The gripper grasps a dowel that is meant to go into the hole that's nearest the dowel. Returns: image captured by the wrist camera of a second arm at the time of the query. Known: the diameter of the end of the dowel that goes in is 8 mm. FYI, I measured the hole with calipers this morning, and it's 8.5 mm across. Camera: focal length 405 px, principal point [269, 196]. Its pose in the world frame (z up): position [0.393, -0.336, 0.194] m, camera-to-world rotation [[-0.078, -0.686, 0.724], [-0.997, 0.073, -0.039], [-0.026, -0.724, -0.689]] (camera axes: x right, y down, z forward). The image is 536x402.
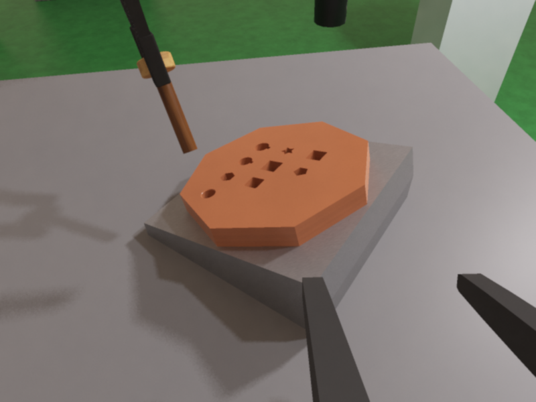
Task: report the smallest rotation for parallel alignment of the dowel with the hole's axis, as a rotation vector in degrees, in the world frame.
[7, -22, 3]
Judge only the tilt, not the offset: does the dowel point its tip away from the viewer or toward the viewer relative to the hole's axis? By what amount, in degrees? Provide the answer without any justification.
toward, 23 degrees
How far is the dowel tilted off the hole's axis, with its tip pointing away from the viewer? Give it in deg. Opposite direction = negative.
-23
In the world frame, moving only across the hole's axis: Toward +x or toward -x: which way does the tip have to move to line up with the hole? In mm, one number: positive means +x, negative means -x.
5.2
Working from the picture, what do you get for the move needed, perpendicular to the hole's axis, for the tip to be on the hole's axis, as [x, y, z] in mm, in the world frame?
[5.2, 0.6, -0.9]
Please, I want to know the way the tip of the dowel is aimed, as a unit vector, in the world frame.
[-0.50, -0.27, -0.82]
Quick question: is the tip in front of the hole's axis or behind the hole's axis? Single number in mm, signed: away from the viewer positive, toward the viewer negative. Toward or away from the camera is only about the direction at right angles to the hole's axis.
-5.2
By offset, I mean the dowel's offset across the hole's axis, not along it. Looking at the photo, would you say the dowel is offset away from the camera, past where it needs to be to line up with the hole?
No
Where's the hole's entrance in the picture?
[208, 193]
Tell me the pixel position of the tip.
[190, 151]
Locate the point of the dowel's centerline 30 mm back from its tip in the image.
[168, 96]
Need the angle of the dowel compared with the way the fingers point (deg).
23 degrees
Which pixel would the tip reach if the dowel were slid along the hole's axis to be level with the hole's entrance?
[208, 198]
